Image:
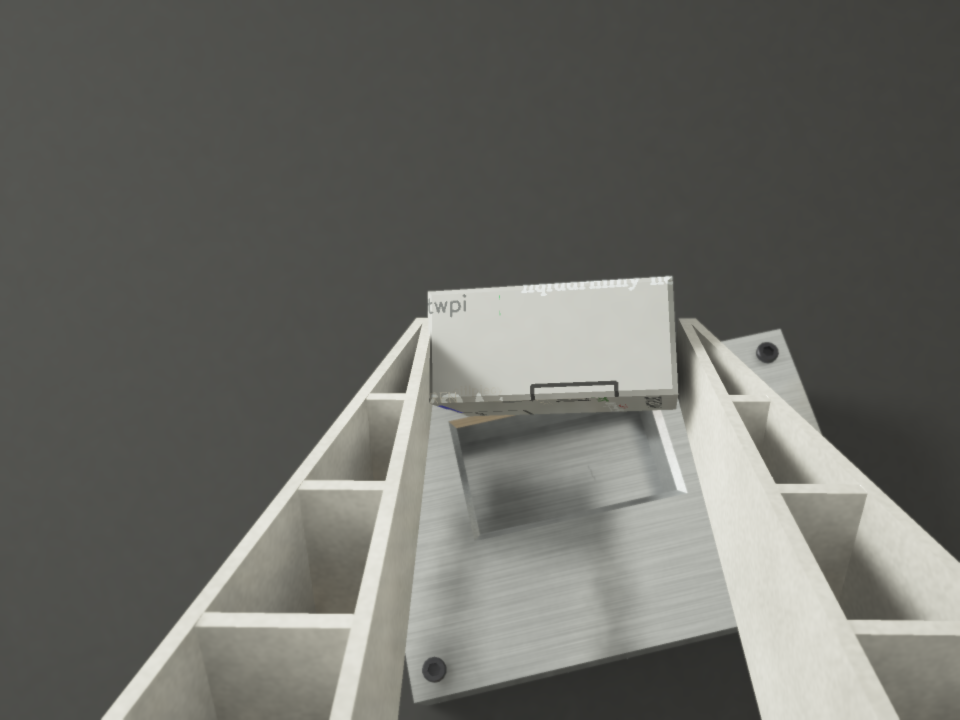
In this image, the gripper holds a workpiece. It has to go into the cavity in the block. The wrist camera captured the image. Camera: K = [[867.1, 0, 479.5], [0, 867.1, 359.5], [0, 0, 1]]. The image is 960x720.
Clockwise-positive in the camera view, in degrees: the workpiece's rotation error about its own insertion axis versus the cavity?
13°
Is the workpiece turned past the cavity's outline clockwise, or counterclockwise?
clockwise
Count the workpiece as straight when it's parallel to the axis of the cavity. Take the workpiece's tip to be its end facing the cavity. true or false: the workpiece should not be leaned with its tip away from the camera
true
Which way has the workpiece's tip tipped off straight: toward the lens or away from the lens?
Away from the lens, by 17°.
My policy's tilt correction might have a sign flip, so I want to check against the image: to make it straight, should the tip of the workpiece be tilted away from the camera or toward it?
The tip should be tilted toward the camera.
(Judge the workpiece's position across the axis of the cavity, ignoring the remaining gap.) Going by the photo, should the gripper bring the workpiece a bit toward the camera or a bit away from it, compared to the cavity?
A bit toward the camera, 4.7 mm.
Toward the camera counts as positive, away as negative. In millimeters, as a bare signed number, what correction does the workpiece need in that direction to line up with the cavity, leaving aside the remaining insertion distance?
4.7
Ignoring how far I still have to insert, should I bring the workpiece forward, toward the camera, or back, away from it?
I should bring it forward.
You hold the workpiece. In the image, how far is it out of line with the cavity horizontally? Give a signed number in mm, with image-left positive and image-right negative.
+3.3 mm
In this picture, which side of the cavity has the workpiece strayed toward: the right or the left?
It has strayed toward the left.
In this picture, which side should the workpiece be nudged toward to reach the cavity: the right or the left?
It should be nudged toward the right.
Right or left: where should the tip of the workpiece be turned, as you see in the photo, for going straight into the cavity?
left
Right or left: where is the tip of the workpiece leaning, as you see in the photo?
right
